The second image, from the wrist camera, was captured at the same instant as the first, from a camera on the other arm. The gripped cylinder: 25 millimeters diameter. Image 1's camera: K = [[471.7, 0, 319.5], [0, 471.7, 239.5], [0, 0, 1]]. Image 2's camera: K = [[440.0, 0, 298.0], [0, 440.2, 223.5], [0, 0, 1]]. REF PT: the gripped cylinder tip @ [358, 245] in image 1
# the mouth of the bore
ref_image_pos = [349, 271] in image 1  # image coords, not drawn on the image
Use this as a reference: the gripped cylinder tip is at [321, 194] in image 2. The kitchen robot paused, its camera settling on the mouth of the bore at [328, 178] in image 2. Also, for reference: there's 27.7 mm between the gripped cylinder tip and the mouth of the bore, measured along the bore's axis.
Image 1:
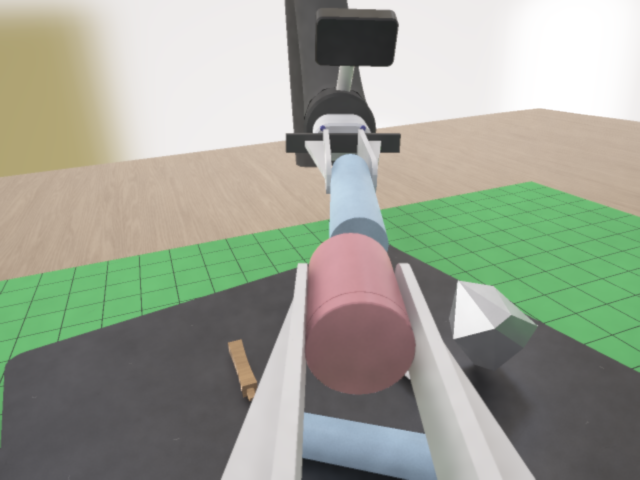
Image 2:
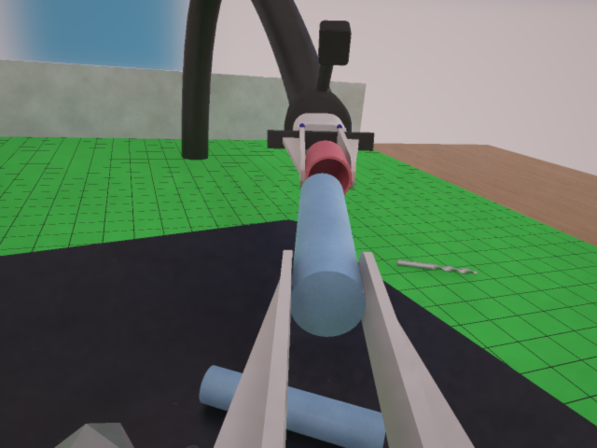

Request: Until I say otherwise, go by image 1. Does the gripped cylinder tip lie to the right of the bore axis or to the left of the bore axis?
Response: Right
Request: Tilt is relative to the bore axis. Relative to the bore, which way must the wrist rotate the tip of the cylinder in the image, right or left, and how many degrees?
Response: Right, 1.6 degrees
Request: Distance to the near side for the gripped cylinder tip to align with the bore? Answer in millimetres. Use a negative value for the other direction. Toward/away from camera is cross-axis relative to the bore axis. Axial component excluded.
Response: +2.4
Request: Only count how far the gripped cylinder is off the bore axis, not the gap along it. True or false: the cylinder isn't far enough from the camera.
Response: False
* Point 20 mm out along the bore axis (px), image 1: [346, 249]
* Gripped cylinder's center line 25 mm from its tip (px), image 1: [356, 224]
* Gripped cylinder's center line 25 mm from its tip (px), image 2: [322, 208]
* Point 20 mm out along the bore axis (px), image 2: [330, 188]
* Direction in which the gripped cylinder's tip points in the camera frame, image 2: [0.03, -0.37, 0.93]
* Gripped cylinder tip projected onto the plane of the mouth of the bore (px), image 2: [319, 180]
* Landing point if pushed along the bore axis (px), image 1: [364, 274]
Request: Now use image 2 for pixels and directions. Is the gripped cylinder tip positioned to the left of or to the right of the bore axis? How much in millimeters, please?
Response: 5.7 mm left
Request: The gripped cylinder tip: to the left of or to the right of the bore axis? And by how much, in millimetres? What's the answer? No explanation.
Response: 5.7 mm left
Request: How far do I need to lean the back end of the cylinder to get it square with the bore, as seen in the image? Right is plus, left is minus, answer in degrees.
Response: 1.5°
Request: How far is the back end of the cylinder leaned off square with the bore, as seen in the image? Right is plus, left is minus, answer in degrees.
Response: -1.5°
